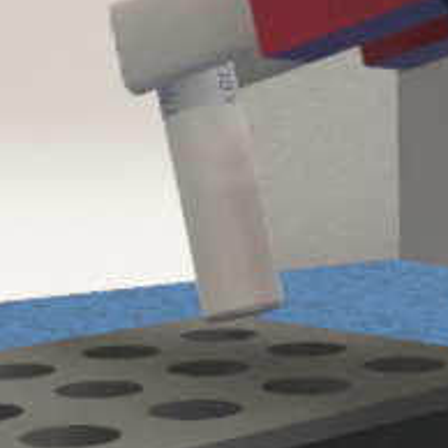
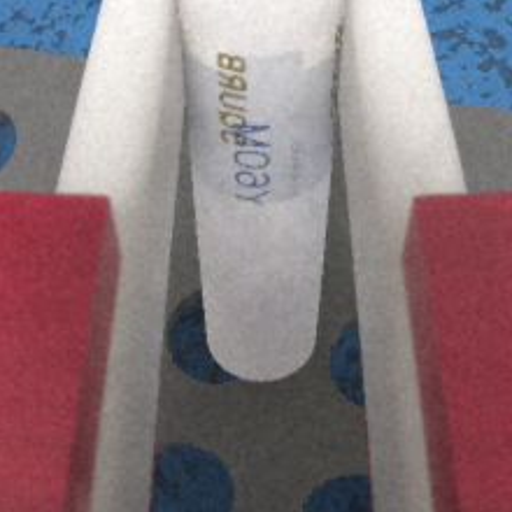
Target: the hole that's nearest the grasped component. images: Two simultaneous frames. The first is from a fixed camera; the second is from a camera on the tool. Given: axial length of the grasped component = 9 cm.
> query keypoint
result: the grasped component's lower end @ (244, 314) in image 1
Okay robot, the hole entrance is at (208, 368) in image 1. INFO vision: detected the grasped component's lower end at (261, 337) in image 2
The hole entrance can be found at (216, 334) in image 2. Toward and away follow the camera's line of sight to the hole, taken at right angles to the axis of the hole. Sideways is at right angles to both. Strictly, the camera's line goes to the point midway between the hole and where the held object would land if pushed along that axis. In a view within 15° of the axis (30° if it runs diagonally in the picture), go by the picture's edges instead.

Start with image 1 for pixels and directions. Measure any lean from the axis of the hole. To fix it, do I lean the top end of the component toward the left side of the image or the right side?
Right side
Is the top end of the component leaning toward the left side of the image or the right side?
Left side
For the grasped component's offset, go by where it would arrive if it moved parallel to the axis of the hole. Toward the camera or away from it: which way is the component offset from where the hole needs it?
Away
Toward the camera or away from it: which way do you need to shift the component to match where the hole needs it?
Toward
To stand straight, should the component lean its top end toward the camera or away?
toward
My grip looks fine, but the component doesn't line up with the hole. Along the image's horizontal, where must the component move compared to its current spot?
To the left of it.
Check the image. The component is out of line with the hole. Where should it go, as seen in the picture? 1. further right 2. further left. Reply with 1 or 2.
2
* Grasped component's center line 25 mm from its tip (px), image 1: (220, 201)
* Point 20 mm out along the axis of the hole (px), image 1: (206, 273)
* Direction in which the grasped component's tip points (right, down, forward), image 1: [0.21, 0.97, -0.15]
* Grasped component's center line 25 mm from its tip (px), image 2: (261, 245)
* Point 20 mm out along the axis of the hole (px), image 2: (200, 301)
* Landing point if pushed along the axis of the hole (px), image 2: (265, 352)
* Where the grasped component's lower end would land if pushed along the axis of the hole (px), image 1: (246, 362)
